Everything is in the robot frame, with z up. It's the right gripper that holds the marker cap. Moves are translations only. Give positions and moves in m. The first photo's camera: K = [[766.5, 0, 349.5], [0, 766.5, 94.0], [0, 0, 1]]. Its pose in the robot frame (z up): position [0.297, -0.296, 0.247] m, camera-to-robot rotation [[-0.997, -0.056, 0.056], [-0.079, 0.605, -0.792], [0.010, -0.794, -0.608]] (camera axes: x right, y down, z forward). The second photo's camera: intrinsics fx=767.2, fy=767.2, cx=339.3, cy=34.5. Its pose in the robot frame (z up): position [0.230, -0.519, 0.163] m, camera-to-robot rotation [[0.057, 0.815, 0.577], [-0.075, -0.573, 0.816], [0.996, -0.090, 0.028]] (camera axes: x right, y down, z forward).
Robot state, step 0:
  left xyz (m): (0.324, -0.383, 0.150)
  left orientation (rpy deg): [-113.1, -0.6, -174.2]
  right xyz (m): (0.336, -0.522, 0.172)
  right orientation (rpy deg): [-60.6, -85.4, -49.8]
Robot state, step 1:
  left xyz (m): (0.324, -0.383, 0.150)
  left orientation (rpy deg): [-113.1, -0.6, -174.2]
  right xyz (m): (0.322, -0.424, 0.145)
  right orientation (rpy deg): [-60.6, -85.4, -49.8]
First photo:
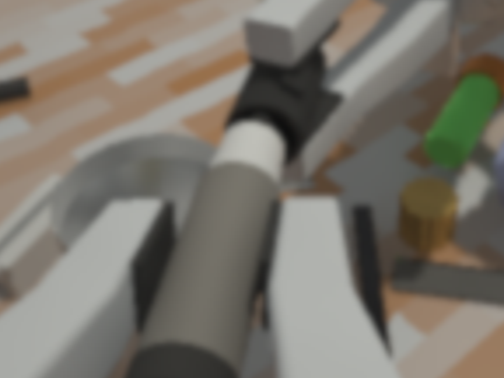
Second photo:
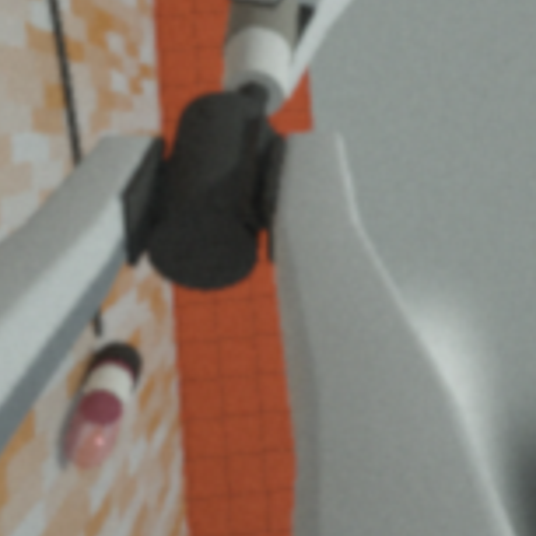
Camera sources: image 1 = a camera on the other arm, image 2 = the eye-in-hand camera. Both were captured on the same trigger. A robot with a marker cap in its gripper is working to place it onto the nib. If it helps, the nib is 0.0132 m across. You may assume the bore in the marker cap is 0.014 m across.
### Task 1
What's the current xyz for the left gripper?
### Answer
(0.324, -0.383, 0.150)

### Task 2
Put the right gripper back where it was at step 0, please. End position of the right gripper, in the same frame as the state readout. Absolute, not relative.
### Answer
(0.336, -0.522, 0.172)

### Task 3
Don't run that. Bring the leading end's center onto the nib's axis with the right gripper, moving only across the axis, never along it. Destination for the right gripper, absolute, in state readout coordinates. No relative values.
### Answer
(0.322, -0.424, 0.149)

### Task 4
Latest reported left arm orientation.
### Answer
[-113.1, -0.6, -174.2]

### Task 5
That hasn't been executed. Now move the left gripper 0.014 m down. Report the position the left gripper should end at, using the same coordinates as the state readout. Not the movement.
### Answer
(0.324, -0.383, 0.136)
